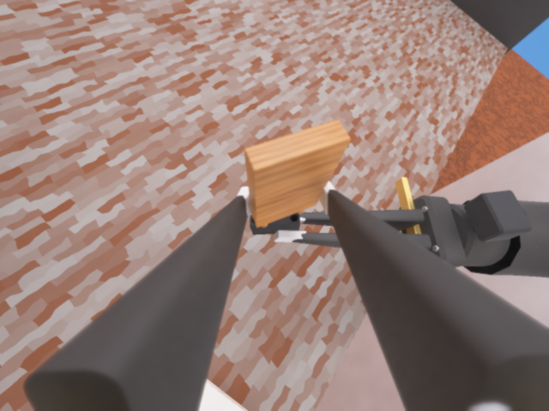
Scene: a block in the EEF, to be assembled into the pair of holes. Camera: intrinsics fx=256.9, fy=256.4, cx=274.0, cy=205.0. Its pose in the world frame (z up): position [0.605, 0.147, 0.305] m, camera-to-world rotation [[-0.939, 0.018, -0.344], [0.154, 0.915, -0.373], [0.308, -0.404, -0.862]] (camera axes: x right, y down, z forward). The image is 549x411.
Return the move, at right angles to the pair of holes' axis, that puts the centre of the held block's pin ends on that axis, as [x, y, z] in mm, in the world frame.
[4.6, 0.1, -1.6]
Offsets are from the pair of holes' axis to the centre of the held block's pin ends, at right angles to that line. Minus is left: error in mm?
5 mm
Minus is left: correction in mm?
-5 mm
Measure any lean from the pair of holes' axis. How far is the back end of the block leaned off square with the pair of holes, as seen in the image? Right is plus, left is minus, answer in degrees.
4.0°
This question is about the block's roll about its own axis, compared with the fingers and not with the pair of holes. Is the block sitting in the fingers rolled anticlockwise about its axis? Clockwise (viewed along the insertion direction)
Yes
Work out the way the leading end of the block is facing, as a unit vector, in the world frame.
[-0.27, -0.02, -0.96]
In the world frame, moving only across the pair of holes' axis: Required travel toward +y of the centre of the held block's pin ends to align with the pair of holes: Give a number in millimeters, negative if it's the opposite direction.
0
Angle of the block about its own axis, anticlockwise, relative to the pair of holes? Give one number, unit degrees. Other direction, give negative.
20.1
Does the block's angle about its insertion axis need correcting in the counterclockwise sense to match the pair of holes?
No.
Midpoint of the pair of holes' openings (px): (274,218)
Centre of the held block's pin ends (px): (281,217)
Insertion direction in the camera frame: [0.02, 0.37, 0.93]
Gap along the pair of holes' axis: 1 mm
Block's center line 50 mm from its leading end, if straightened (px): (282,184)
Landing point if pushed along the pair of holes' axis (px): (281,217)
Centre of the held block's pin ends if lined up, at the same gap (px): (274,218)
